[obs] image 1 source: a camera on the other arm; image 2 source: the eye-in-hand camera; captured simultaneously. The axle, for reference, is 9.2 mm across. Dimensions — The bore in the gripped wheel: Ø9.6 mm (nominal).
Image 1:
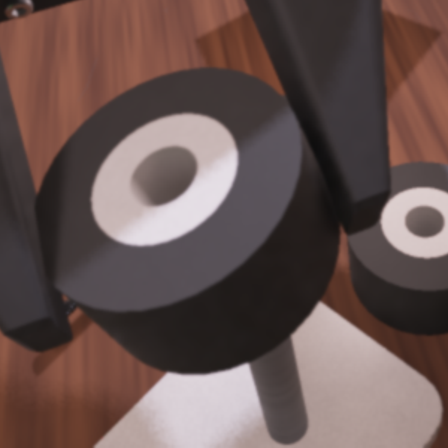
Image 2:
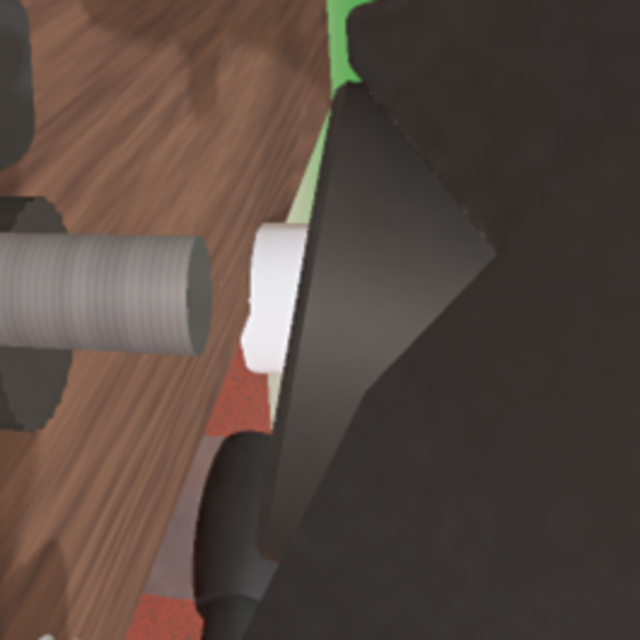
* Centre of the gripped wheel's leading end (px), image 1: (220, 252)
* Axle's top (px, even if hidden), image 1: (243, 244)
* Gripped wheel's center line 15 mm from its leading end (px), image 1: (180, 198)
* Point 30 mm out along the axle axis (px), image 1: (211, 113)
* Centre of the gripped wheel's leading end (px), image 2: (296, 312)
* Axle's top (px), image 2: (199, 295)
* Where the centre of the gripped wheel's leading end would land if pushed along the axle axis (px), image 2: (216, 309)
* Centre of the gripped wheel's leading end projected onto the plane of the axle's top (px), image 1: (226, 276)

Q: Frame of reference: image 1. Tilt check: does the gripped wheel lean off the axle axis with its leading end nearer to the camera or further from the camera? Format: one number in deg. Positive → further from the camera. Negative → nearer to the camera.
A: 1

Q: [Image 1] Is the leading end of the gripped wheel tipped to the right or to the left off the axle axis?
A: Right

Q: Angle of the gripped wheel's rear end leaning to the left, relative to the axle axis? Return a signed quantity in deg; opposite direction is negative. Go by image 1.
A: 12

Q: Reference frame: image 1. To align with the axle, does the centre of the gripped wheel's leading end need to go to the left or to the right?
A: Right

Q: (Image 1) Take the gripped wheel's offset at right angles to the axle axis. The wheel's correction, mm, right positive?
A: 3.8 mm

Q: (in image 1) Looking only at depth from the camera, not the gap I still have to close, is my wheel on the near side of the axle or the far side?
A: It's on the near side.
